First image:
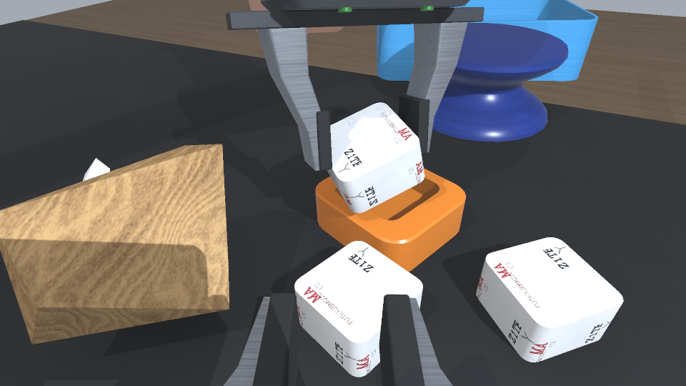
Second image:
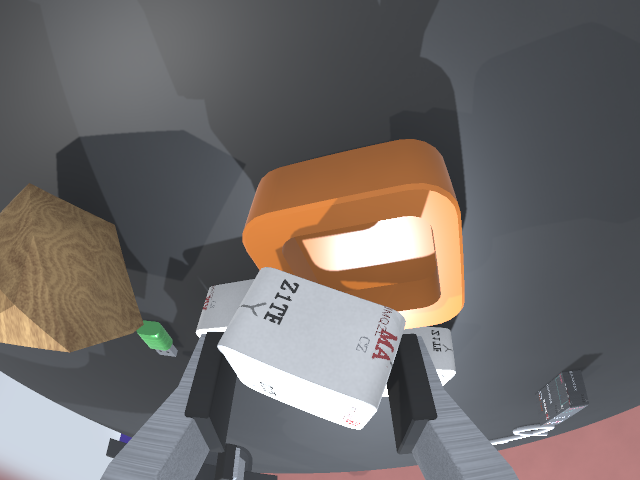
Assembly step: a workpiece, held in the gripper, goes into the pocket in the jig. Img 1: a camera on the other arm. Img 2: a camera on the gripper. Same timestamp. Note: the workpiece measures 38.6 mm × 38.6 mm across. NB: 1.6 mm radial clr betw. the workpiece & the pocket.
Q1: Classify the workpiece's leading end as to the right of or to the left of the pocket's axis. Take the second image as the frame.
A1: left

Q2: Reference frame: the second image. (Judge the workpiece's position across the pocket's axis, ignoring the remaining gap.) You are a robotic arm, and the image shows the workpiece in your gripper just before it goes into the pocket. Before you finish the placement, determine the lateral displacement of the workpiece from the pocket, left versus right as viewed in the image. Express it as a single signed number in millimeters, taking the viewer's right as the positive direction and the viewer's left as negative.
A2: -10.6 mm

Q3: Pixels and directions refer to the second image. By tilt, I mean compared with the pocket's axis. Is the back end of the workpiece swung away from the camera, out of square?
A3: Yes

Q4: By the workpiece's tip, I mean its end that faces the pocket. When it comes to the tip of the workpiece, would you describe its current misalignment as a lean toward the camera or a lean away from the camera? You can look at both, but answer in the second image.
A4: Toward

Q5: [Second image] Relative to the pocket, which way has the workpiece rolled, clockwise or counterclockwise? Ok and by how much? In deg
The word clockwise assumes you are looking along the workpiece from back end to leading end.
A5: clockwise, 21°

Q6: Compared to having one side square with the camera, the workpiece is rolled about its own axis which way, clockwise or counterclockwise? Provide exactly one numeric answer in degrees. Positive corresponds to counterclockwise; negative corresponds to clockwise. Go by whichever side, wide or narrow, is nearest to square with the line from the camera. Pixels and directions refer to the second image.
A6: 8

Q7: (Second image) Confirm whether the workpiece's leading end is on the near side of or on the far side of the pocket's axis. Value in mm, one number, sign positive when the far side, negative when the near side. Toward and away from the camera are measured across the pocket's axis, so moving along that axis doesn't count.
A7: 3.0

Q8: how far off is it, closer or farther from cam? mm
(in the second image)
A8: farther, 3.0 mm

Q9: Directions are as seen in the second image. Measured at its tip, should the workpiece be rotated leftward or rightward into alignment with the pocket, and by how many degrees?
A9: Leftward, 18°
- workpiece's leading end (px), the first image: [373, 172]
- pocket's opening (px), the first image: [388, 187]
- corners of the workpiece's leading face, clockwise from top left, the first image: [324, 166], [390, 133], [429, 178], [354, 217]
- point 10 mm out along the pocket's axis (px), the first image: [389, 171]
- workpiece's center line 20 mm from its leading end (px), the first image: [365, 142]
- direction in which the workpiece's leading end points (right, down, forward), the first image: [0.25, 0.63, 0.74]
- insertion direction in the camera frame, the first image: [0.02, 0.80, 0.60]
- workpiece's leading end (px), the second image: [328, 322]
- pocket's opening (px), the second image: [367, 276]
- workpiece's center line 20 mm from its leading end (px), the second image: [300, 386]
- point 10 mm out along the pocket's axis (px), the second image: [367, 304]
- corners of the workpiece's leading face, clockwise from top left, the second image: [257, 261], [410, 314], [383, 366], [273, 326]
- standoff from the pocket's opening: 14.4 mm
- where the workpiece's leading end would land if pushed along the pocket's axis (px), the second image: [331, 281]
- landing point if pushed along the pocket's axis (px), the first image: [373, 195]
